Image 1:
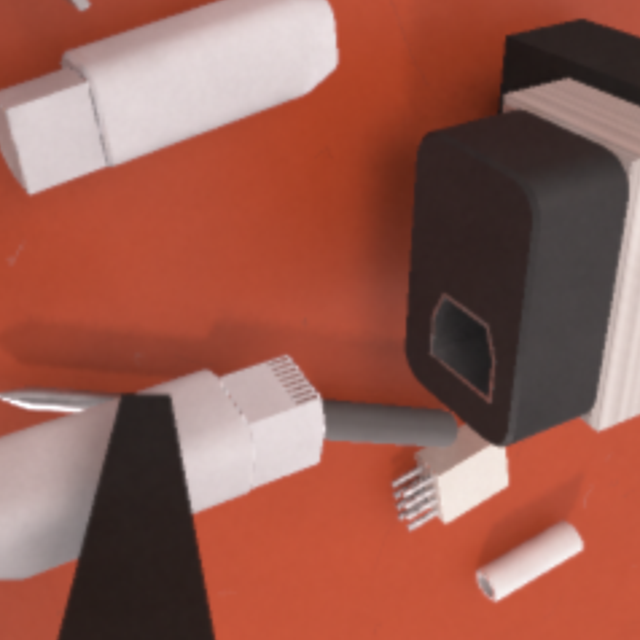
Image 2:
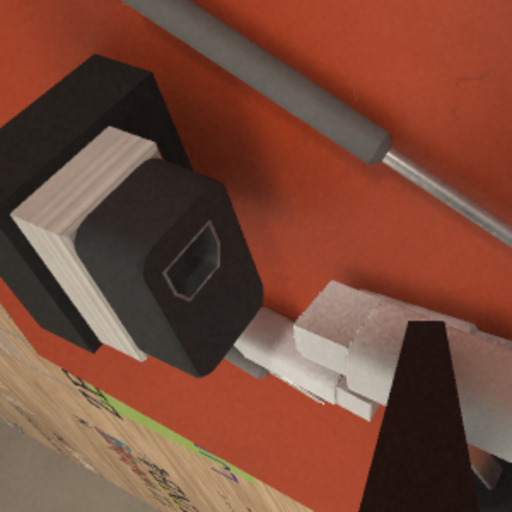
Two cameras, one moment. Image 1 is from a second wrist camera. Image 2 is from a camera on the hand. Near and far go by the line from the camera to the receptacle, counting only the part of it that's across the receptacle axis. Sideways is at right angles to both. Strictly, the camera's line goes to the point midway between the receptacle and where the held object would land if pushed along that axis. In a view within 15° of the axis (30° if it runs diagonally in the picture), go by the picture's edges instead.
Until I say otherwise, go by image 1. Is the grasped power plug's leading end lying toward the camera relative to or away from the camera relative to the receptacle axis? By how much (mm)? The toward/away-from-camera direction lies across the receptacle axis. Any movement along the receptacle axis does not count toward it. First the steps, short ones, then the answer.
Image 1: tip at [301, 403], receptacle at [462, 343]
Image 2: tip at [314, 321], receptacle at [196, 264]
Let g be the gap along the axis, d the offset away from image 1's camera, and s the offset downward in image 1
s ≈ 0.3 mm
In image 1 it looks 24.9 mm out along the axis: 0.83 g + 0.55 d = 24.9
In image 2 it looks 1.2 mm across the axis (down is positive): -0.95 d + 0.31 s = 1.2
Solving: g = 30.8 mm, d = -1.2 mm
Answer: 1.2 mm toward

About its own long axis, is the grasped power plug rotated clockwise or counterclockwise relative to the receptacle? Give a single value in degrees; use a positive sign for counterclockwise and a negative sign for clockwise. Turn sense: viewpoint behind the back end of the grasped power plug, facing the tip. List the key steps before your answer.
Across its tip, its midline runs from [278, 372] to [325, 435]
Matched to the receptacle, that would run from [278, 378] to [325, 429]
So it's rolled about 11° clockwise
Answer: -11

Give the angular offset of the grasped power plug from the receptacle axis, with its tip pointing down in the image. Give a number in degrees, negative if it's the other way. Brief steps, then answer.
Tip at [301, 403]
30 mm back along its center line: [113, 470]
If it were straight, that would be at [113, 470]
The difference has a component of 0.0 px down in the image
At about 7.54 px/mm, that's 0.0 / 7.54 = 0.0 mm
Its back end leans asin(0.0 / 30) = 0° that way
Answer: 0
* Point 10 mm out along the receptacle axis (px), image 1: [411, 361]
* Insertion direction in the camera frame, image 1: [0.90, -0.22, 0.36]
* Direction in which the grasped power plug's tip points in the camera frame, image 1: [0.90, -0.22, 0.36]
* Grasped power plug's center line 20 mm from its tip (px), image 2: [402, 358]
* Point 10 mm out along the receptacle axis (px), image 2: [233, 280]
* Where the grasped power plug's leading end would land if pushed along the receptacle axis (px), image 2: [193, 270]
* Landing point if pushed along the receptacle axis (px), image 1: [467, 343]
